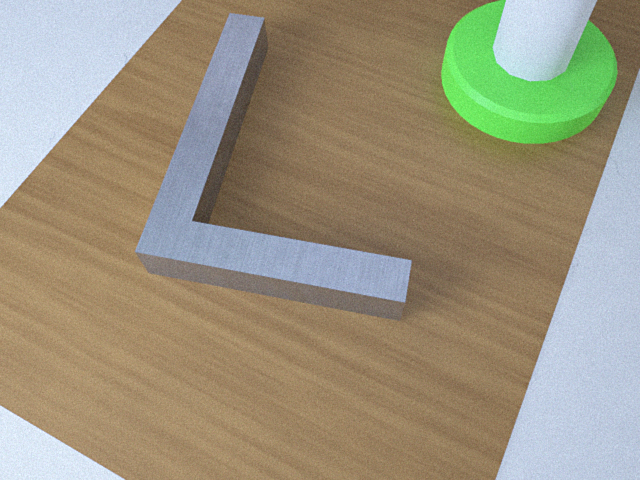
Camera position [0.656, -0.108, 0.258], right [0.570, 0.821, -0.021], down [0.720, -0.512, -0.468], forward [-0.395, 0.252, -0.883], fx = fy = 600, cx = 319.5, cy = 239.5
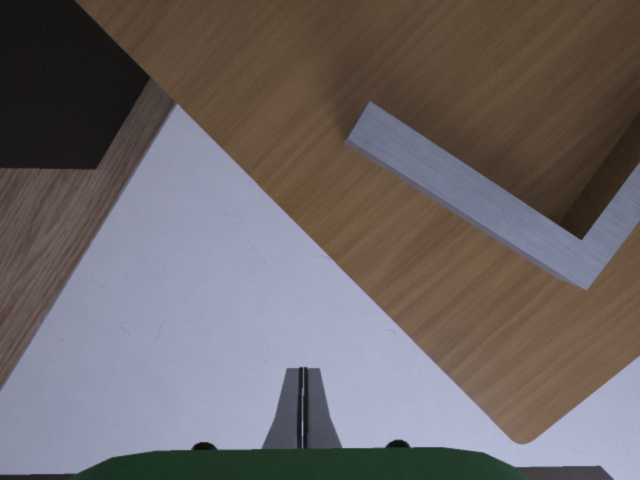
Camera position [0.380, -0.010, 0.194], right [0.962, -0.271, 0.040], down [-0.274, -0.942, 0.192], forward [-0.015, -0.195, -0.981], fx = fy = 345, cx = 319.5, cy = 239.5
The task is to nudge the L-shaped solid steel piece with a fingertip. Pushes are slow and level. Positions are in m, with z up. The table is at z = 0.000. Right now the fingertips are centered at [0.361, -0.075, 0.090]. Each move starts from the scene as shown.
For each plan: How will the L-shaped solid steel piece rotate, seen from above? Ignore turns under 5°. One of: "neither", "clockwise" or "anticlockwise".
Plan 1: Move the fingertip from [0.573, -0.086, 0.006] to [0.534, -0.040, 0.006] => anticlockwise
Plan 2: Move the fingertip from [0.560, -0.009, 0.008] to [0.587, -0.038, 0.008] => clockwise
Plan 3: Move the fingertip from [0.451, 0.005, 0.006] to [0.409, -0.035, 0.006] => anticlockwise
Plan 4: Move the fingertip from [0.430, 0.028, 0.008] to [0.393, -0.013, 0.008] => anticlockwise
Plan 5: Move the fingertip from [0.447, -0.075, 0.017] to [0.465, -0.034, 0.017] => clockwise
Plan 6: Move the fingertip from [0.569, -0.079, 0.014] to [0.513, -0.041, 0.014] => anticlockwise
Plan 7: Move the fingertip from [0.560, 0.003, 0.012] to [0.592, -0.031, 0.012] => clockwise
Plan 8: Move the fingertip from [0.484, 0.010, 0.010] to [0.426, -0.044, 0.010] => anticlockwise
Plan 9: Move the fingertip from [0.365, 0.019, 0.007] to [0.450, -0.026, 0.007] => neither
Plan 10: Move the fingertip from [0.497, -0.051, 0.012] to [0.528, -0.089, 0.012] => neither
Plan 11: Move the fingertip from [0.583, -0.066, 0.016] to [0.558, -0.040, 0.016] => anticlockwise
